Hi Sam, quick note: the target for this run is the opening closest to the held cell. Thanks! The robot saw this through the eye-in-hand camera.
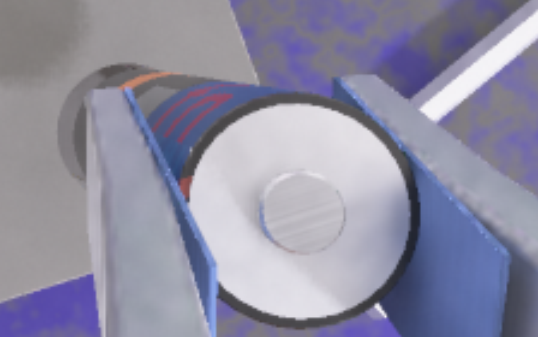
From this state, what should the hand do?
It's lined up and straight, so slide it straight in.
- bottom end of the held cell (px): [143, 138]
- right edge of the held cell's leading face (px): [214, 138]
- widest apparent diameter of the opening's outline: 144 px
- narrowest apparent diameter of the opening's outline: 139 px
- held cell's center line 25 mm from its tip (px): [181, 155]
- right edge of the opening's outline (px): [200, 134]
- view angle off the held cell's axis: 12°

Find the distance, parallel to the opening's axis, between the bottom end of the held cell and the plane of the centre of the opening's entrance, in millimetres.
Can't tell exactly when looking along the axis: roughly 2 to 22 mm. A side view would help.
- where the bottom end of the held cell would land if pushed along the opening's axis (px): [129, 131]
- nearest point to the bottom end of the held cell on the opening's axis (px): [141, 140]
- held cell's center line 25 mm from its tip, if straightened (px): [181, 155]
